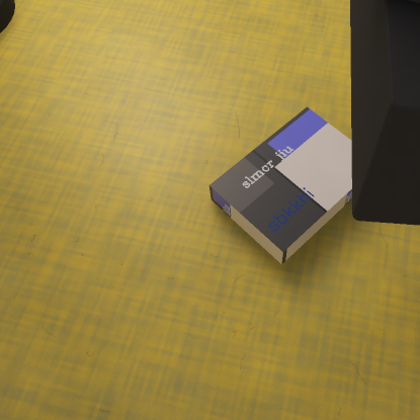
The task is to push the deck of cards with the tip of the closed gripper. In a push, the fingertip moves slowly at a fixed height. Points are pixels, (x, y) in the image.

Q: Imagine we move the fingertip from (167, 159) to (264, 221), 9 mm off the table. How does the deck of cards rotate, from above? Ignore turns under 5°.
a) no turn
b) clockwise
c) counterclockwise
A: c
